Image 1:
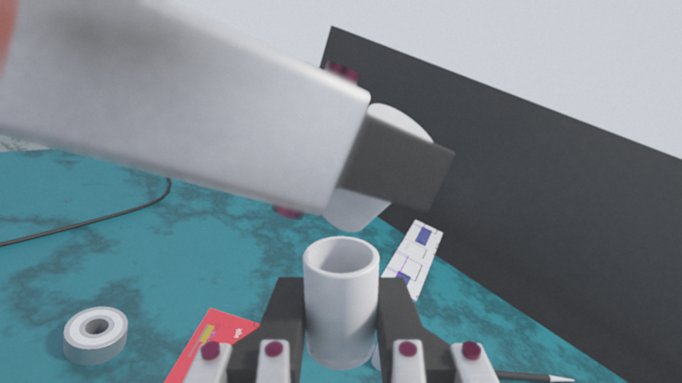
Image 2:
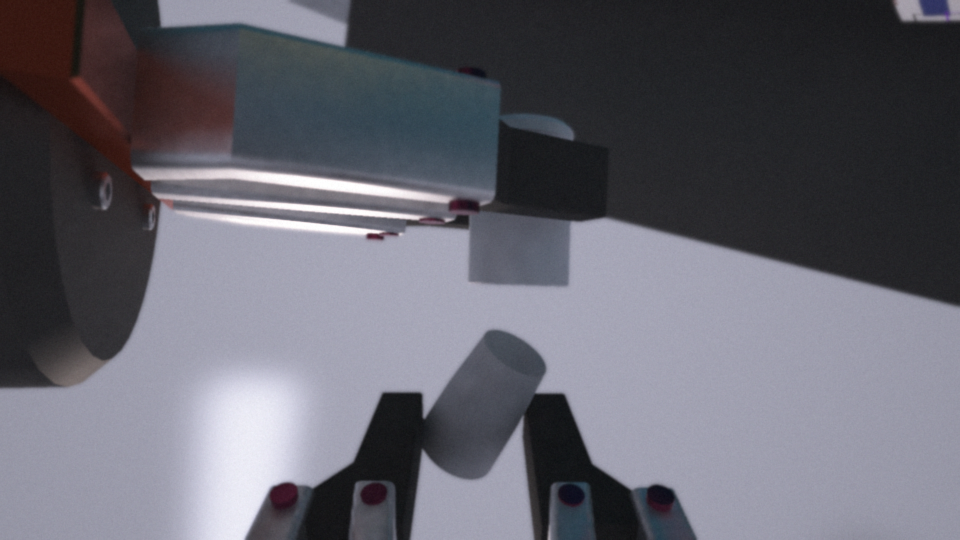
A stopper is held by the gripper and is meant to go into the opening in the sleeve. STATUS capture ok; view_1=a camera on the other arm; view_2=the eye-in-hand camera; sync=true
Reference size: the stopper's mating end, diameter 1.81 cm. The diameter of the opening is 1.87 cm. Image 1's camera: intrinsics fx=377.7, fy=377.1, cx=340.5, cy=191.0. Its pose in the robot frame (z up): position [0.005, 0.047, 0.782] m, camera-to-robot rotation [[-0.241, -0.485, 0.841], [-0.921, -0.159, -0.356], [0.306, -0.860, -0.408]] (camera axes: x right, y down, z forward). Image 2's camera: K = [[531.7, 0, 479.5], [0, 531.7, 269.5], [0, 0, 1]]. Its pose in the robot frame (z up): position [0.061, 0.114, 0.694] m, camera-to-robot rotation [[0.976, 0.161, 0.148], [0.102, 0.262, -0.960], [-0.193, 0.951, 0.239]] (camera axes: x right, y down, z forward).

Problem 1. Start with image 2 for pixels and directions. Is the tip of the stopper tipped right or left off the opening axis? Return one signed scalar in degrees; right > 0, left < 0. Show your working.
Tip at (515, 352)
20 mm back along its center line: (472, 419)
If it were straight, that would be at (512, 446)
The difference has a component of 42.1 px left
At about 4.55 px/mm, that's 42.1 / 4.55 = 9.3 mm
Its rear end leans asin(9.3 / 20) = 28° that way, so its tip points right
Final answer: 28
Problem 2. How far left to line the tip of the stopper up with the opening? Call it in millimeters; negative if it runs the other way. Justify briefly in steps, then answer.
Tip at (515, 352), opening at (517, 285)
Gap along the axis ≈ 14.3 mm
Pushed straight in, it lands at (517, 285)
Its miss has a component of 0.1 px left
Scale that way ≈ 4.67 px/mm
Offset = 0.1 / 4.67 = 0.0 mm
Final answer: 0.0
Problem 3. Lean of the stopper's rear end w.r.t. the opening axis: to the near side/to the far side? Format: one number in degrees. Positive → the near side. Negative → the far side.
-21
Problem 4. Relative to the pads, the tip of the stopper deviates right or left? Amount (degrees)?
27 deg right
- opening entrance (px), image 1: (341, 254)
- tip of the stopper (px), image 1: (341, 209)
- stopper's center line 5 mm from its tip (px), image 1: (350, 197)
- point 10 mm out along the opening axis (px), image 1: (341, 223)
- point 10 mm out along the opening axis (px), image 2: (516, 332)
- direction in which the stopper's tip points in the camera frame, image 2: [0.47, -0.82, -0.33]
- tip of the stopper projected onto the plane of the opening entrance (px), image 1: (341, 254)
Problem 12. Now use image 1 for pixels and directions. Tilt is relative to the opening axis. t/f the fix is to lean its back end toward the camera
false
